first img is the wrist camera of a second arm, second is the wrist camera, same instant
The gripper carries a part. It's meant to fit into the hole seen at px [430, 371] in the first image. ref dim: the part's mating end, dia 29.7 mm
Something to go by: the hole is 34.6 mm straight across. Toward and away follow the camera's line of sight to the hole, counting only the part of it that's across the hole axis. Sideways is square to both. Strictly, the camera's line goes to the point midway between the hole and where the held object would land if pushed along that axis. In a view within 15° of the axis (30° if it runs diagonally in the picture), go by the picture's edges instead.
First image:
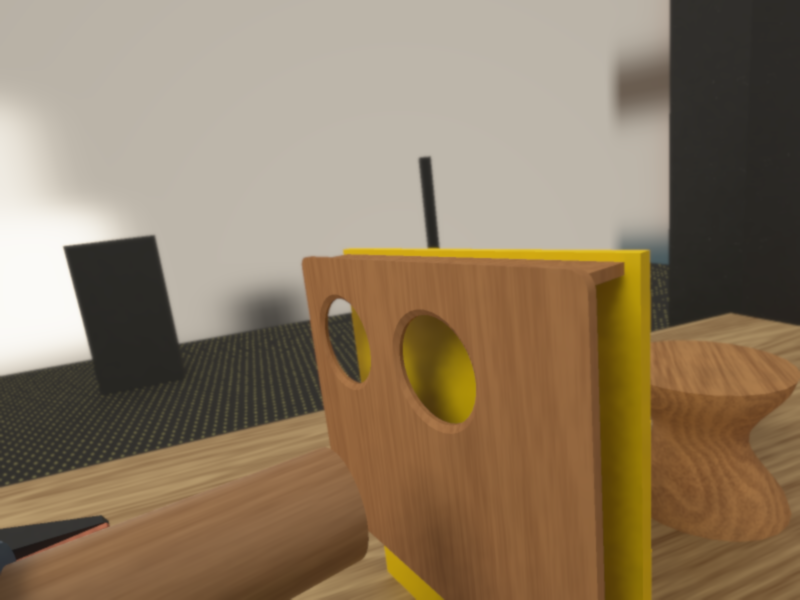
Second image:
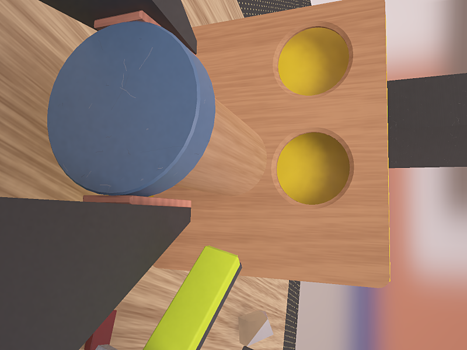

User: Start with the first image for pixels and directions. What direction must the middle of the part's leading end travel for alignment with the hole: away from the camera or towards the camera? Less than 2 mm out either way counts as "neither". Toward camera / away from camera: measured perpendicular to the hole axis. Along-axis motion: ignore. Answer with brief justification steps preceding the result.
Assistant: The first image: leading end at (338, 502), hole at (430, 371)
The second image: leading end at (231, 159), hole at (310, 167)
Let g be the gap along the axis, d the offset away from the first image's camera, and s the offset downward in the first image
s ≈ 21.8 mm
In the first image it looks 35.6 mm out along the axis: 0.81 g + 0.58 d - 0.06 s = 35.6
In the second image it looks 28.5 mm out along the axis: 0.22 g + 0.88 d + 0.42 s = 28.5
Solving: g = 36.3 mm, d = 12.9 mm
Final answer: towards

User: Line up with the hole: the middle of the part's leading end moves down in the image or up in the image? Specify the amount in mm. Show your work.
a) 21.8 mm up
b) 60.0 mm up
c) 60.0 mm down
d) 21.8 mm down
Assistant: Leading end at (338, 502), hole at (430, 371)
Gap along the axis ≈ 36.2 mm
Pushed straight in, it lands at (439, 448)
Its miss has a component of 73.4 px down in the image
Scale that way ≈ 3.37 px/mm
Offset = 73.4 / 3.37 = 21.8 mm
Final answer: a

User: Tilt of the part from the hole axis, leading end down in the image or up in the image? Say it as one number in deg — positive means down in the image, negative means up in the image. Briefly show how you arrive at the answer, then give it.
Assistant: Leading end at (338, 502)
30 mm back along its center line: (222, 555)
If it were straight, that would be at (224, 563)
The difference has a component of 8.2 px up in the image
At about 4.66 px/mm, that's 8.2 / 4.66 = 1.8 mm
Its tail end leans asin(1.8 / 30) = 3° that way, so its leading end points down in the image
Final answer: 3

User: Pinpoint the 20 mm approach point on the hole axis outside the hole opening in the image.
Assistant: (376, 393)

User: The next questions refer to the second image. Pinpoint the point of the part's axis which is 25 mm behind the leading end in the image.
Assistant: (207, 148)

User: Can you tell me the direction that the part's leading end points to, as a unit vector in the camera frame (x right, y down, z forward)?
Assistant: [0.32, 0.12, 0.94]

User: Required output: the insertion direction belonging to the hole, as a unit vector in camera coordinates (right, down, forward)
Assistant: [0.38, 0.10, 0.92]

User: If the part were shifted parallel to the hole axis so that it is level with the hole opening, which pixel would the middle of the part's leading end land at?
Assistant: (259, 169)

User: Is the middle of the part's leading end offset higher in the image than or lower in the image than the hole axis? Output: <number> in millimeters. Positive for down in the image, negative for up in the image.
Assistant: 11.1

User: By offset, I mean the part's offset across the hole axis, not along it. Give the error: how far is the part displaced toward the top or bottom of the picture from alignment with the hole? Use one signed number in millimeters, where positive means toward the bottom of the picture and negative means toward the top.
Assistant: +11.1 mm

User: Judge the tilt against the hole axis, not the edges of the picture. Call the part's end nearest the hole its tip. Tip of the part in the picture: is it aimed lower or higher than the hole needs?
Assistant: lower

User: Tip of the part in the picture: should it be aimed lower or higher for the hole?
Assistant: higher
